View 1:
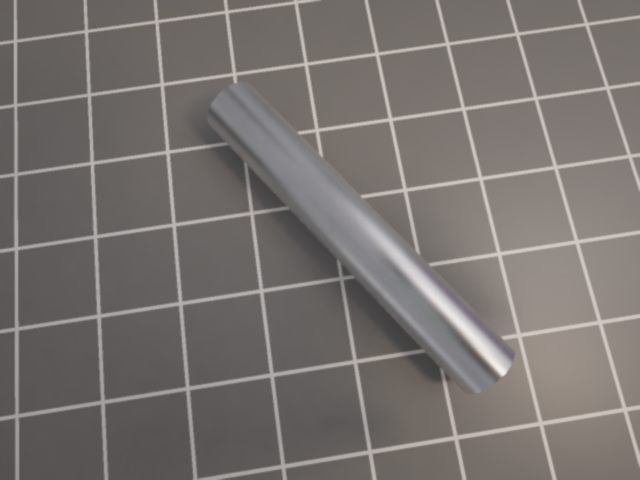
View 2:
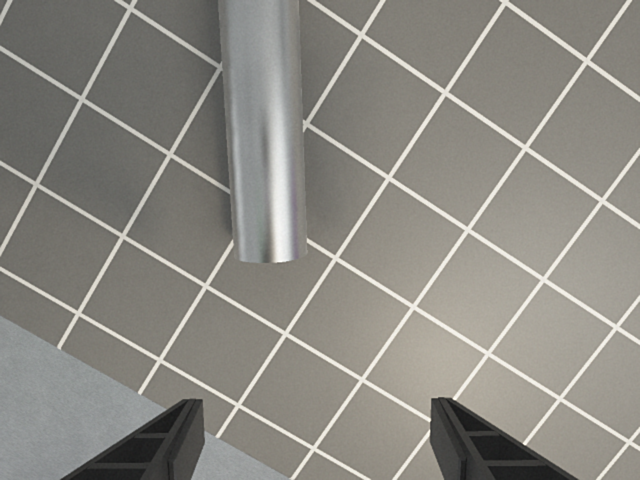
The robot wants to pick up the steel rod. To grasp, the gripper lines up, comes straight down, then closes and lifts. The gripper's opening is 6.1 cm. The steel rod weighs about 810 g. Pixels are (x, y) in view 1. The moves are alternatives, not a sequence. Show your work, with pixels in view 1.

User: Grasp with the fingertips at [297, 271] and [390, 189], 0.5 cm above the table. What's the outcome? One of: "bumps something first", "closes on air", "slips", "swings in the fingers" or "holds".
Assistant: Way in: clear.
The fingers overlap it by 2.3 cm from their tips.
Width at the pads: 2.7 cm
Once gripped, the pads press on it head-on.
Weight: about 810 g
Center of mass: [350, 229], 0.3 cm horizontally from the middle of where it's gripped
The pads can hold that.
Answer: holds

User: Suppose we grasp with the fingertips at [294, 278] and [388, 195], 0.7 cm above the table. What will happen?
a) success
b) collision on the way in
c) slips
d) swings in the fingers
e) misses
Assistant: Way in: clear.
The fingers overlap it by 2.1 cm from their tips.
Width at the pads: 2.7 cm
Once gripped, the pads press on it head-on.
Weight: about 810 g
Center of mass: [350, 229], 0.1 cm horizontally from the middle of where it's gripped
The pads can hold that.
Answer: a

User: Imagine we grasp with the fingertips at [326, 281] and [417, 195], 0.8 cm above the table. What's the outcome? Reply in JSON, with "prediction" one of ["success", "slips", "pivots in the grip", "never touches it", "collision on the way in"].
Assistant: Way in: clear.
The fingers overlap it by 2.0 cm from their tips.
Width at the pads: 2.8 cm
Once gripped, the pads press on it head-on.
Weight: about 810 g
Center of mass: [350, 229], 1.0 cm horizontally from the middle of where it's gripped
The pads can hold that.
Answer: {"prediction": "success"}

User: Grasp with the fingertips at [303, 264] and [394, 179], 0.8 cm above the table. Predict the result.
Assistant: Way in: clear.
The fingers overlap it by 2.0 cm from their tips.
Width at the pads: 2.7 cm
Once gripped, the pads press on it head-on.
Weight: about 810 g
Center of mass: [350, 229], 0.4 cm horizontally from the middle of where it's gripped
The pads can hold that.
Answer: It's held firmly, and lifts cleanly.
